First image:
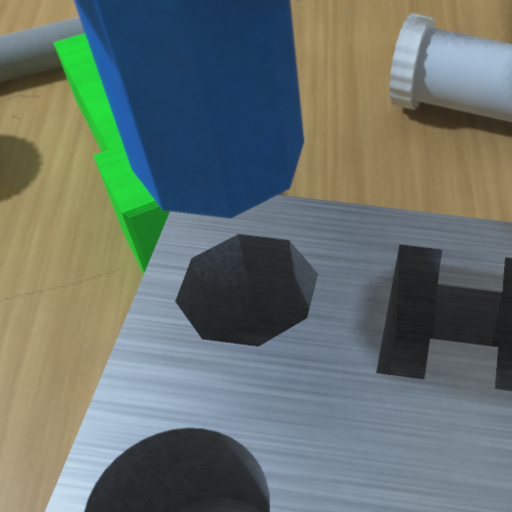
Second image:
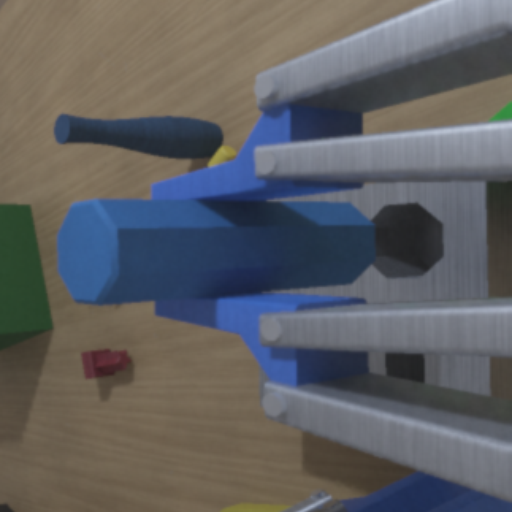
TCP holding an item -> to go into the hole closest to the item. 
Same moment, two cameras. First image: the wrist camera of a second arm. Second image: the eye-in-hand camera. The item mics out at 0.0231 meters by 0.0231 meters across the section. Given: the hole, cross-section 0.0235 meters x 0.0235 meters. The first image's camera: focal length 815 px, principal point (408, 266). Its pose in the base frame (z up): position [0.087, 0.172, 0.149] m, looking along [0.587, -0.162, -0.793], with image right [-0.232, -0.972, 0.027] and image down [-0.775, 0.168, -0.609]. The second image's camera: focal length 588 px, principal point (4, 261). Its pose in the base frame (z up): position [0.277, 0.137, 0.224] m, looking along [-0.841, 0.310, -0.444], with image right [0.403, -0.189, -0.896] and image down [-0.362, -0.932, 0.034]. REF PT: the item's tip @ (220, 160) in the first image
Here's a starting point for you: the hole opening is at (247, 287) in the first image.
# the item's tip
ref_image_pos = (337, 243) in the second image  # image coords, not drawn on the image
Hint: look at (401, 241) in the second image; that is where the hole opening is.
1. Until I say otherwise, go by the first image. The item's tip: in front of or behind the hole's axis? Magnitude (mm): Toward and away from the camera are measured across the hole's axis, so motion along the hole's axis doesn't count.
behind, 0.1 mm
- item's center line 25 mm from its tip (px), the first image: (189, 15)
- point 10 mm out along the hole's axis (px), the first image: (240, 252)
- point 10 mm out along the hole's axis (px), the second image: (381, 242)
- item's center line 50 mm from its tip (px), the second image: (207, 248)
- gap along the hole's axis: 31.4 mm
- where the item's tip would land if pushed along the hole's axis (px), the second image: (402, 241)
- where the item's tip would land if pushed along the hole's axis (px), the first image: (248, 286)
